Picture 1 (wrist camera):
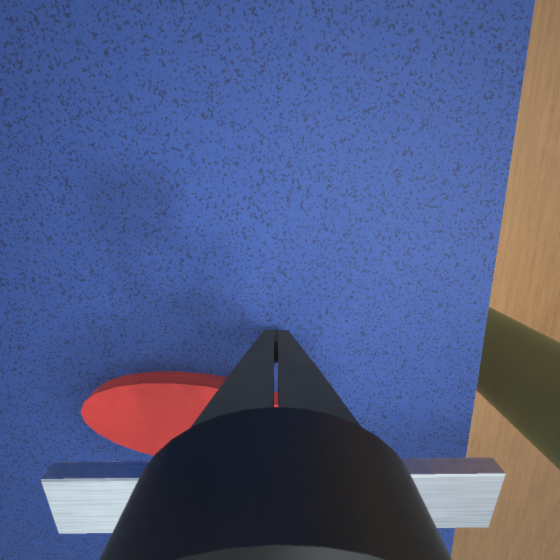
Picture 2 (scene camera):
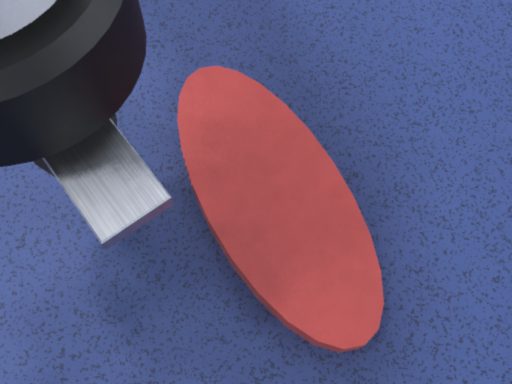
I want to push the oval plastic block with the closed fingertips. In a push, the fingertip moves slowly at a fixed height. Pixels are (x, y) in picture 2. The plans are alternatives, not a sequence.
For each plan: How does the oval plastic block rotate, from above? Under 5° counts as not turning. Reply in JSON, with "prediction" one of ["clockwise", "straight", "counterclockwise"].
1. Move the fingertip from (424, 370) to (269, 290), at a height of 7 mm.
{"prediction": "clockwise"}
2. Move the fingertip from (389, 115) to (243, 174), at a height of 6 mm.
{"prediction": "counterclockwise"}
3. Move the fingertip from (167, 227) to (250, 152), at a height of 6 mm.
{"prediction": "clockwise"}
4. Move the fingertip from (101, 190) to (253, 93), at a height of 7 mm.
{"prediction": "clockwise"}
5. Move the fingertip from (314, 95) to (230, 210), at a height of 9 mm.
{"prediction": "counterclockwise"}
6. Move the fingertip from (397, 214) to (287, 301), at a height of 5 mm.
{"prediction": "clockwise"}
